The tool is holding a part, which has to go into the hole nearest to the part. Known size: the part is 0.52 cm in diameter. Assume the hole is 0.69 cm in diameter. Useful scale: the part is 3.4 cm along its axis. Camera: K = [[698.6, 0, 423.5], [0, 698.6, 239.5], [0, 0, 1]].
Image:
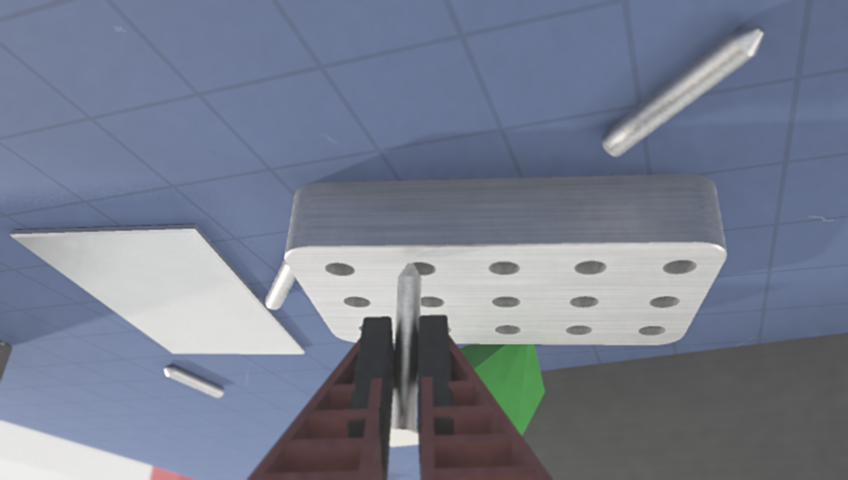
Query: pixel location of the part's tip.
(410, 263)
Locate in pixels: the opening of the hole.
(420, 268)
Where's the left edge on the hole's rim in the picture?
(405, 267)
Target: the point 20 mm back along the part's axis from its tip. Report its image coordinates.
(406, 357)
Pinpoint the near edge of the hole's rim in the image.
(421, 262)
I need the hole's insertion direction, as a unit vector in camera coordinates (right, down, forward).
[0.05, -0.88, 0.47]
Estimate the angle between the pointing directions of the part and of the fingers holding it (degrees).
56
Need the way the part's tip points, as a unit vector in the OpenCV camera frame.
[0.04, -0.98, 0.19]
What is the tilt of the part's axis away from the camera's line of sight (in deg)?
81
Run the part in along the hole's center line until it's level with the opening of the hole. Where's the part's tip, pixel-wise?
(410, 258)
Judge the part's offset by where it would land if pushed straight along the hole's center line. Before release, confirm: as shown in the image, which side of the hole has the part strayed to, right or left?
Left
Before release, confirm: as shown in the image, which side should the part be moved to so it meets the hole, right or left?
Right
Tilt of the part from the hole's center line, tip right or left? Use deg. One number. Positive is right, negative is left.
-1
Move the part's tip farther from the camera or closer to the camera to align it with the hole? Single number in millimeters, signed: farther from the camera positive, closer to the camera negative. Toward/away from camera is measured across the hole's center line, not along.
5
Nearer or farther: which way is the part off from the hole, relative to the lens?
Nearer
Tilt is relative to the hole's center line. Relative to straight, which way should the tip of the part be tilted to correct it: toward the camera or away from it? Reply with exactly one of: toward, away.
away
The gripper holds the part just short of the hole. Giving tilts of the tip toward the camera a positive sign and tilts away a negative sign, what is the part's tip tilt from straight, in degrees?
+17°
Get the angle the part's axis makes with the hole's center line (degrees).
17
